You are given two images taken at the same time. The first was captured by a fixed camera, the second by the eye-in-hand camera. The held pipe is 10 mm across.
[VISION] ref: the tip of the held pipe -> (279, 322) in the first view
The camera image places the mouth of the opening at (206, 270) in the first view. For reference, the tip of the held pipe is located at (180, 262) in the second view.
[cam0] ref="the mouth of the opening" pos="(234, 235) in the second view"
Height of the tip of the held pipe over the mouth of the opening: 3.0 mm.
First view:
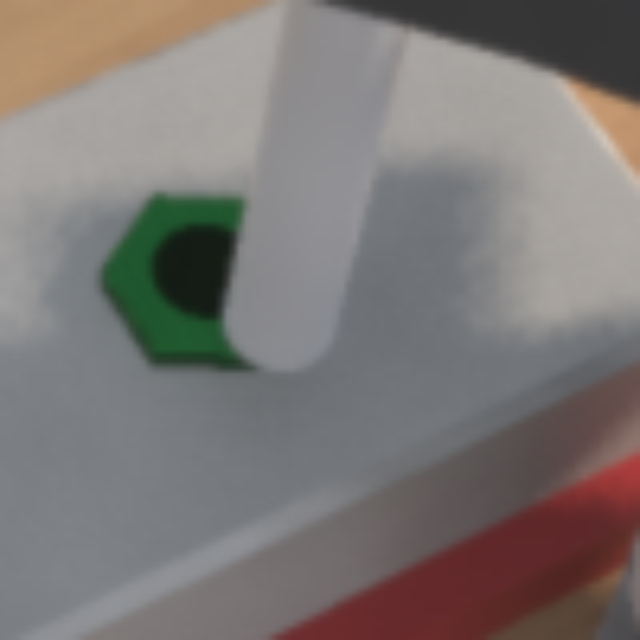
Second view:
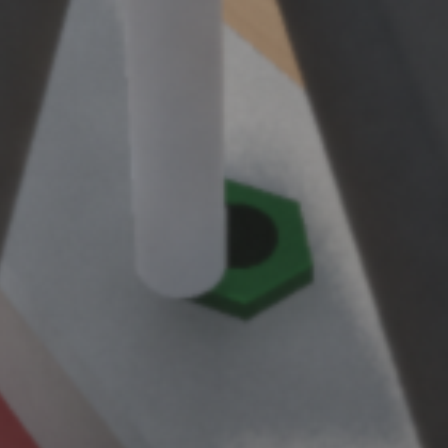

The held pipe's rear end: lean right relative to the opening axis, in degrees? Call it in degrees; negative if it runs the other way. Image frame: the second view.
0
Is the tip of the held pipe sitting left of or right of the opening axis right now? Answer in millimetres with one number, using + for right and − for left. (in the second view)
-6.2
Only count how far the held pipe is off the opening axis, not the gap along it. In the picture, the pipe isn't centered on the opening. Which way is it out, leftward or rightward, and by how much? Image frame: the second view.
Leftward, 6.2 mm
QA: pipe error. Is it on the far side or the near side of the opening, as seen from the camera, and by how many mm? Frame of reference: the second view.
Near side, 6.8 mm
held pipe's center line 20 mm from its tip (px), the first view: (306, 202)
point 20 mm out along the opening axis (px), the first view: (228, 150)
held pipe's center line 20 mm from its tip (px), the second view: (176, 127)
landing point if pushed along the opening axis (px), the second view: (181, 281)
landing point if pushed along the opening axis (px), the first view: (275, 339)
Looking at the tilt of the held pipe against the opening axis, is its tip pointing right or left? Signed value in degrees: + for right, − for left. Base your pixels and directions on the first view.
0
